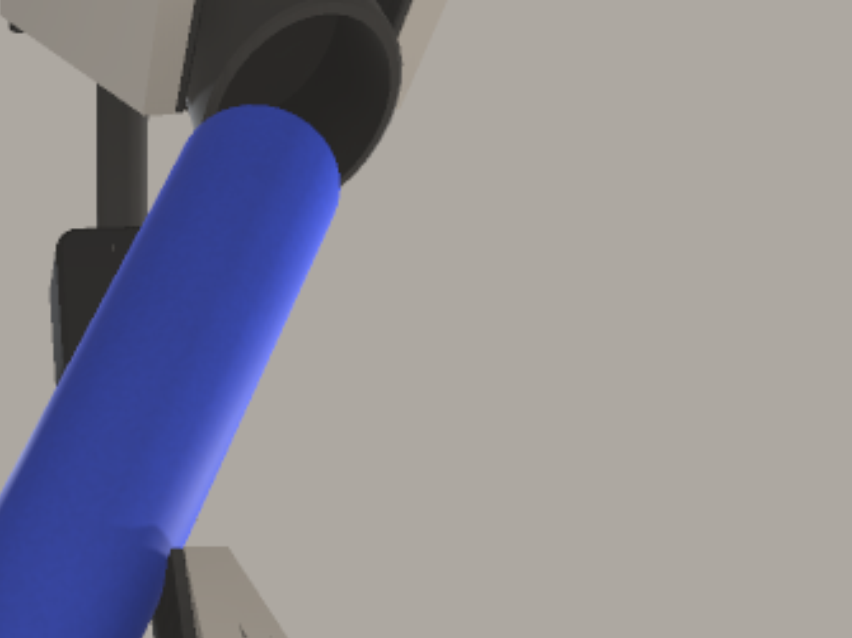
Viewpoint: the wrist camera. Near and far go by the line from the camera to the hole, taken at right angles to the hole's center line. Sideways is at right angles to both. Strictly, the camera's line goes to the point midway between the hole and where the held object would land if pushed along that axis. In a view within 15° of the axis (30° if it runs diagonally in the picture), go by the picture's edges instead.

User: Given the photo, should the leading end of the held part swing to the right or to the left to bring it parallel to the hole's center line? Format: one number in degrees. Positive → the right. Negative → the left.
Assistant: -31
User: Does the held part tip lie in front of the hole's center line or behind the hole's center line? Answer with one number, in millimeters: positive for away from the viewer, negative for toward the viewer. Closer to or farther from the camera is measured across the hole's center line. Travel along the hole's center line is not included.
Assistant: 0.9
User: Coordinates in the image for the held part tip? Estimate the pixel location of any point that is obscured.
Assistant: (259, 179)
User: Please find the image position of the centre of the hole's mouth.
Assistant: (297, 122)
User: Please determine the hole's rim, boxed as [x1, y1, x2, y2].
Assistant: [212, 14, 390, 207]
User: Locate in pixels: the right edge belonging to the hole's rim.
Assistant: (388, 61)
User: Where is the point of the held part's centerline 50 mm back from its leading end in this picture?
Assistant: (89, 526)
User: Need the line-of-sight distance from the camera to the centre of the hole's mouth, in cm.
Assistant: 10.3 cm
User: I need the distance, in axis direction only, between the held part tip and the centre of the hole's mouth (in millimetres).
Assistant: 4.4 mm
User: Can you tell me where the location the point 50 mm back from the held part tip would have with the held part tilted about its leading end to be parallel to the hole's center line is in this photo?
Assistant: (365, 503)
